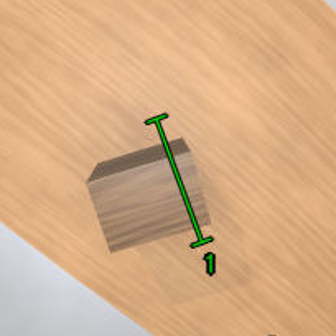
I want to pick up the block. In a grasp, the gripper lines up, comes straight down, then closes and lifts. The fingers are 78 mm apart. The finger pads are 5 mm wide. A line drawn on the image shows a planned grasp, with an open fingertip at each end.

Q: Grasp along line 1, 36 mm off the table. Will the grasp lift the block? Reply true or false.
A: true
